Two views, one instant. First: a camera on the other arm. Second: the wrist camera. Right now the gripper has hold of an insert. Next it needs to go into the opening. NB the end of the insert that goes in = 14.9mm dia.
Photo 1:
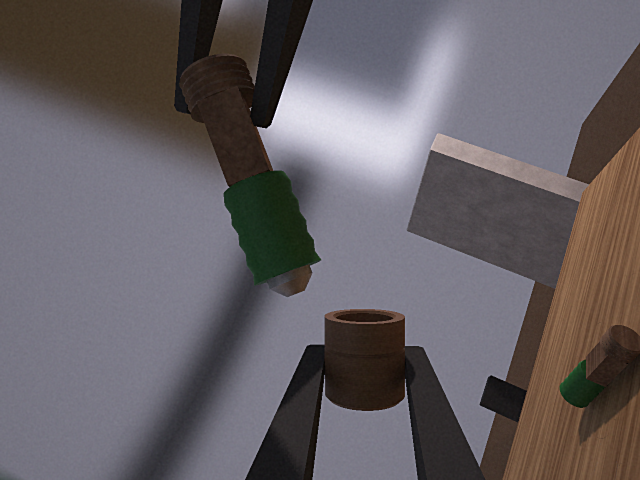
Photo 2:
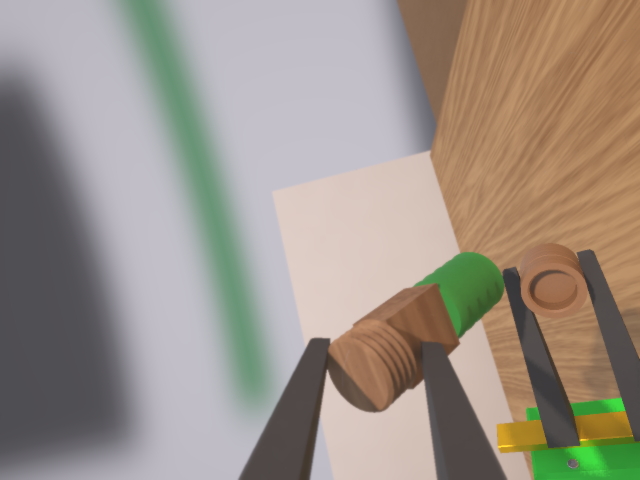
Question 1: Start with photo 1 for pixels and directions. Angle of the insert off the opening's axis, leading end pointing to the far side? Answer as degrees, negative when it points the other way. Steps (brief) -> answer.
If it were straight, the insert would be seen about 82° from end-on
It's seen about 90° from end-on
Its tail end leans 90 - 82 = 8° to the far side, so its leading end points to the near side
Final answer: -8
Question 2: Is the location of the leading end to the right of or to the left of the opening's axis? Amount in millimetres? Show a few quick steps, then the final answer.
Leading end at (296, 293), opening at (364, 315)
Gap along the axis ≈ 4.1 mm
Pushed straight in, it lands at (296, 306)
Its miss has a component of 67.9 px left
Scale that way ≈ 3.24 px/mm
Offset = 67.9 / 3.24 = 21.0 mm
Final answer: left, 21.0 mm
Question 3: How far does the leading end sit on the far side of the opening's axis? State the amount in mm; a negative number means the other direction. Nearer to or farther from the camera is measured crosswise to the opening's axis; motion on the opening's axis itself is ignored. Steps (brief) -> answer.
Photo 1: leading end at (296, 293), opening at (364, 315)
Photo 2: leading end at (482, 273), opening at (553, 291)
Let g be the gap along the axis, d the offset away from photo 1's camera, and s the offset to the right in photo 1
s ≈ -21.0 mm
In photo 1 it looks 6.8 mm out along the axis: 0.98 g + 0.18 d + 0.01 s = 6.8
In photo 2 it looks -9.5 mm out along the axis: 0.42 g - 0.89 d - 0.18 s = -9.5
Solving: g = 4.1 mm, d = 16.8 mm
Final answer: 16.8
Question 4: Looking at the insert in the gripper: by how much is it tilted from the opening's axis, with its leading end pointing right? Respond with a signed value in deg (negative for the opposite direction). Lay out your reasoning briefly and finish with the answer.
Leading end at (296, 293)
50 mm back along its center line: (243, 153)
If it were straight, that would be at (294, 139)
The difference has a component of 54.0 px left
At about 3.04 px/mm, that's 54.0 / 3.04 = 17.8 mm
Its tail end leans asin(17.8 / 50) = 21° that way, so its leading end points right
Final answer: 21
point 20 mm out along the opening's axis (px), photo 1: (364, 247)
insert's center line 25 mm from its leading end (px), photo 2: (451, 299)
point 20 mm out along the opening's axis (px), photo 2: (557, 315)
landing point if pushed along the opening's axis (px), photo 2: (483, 269)
